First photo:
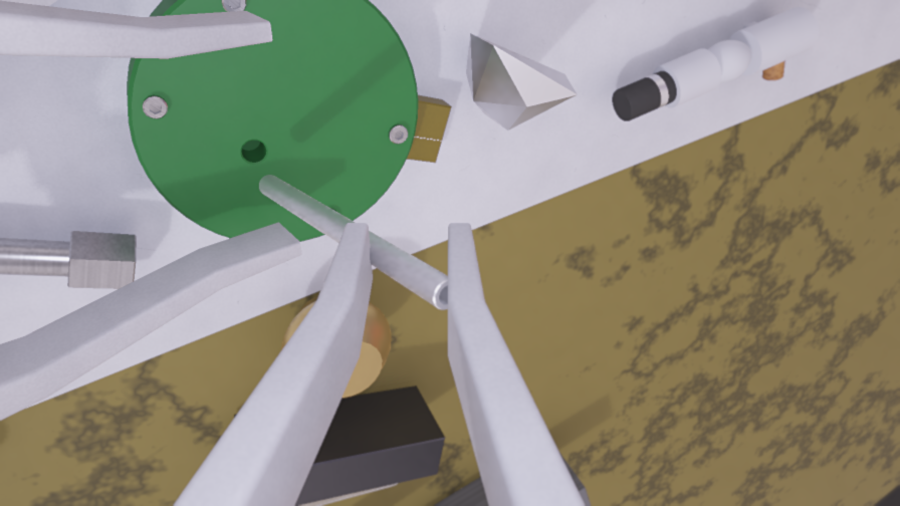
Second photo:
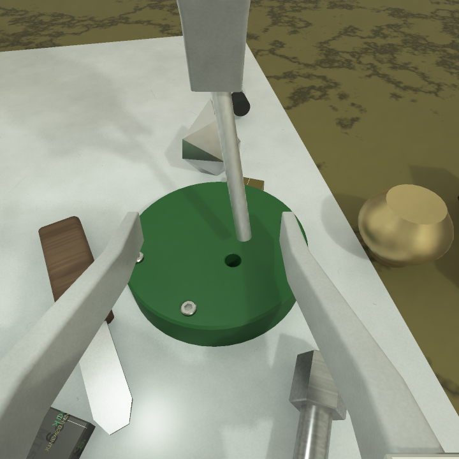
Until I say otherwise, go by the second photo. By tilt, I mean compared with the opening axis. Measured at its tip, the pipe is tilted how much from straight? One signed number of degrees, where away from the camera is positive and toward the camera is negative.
-13°
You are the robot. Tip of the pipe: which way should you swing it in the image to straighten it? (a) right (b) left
b
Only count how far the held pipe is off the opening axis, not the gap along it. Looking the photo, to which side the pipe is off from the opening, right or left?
Right
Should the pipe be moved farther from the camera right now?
No
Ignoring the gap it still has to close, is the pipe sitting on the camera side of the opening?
No
